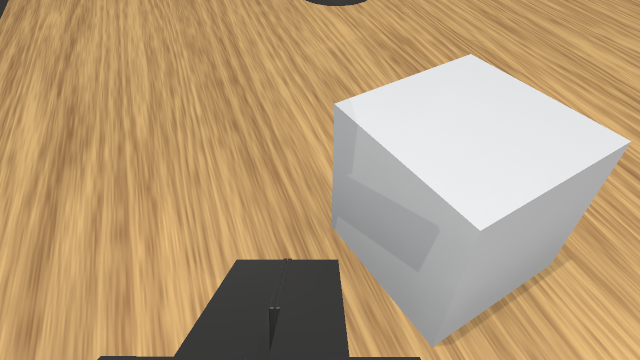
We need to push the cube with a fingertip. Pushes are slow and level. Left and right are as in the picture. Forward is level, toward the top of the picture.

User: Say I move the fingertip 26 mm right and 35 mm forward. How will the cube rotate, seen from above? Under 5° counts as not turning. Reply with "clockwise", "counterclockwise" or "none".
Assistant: clockwise

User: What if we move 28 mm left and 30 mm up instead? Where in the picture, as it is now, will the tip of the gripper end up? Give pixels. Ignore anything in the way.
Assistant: (164, 232)

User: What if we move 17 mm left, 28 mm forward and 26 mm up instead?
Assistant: (228, 166)

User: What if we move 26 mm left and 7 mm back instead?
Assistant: (191, 321)
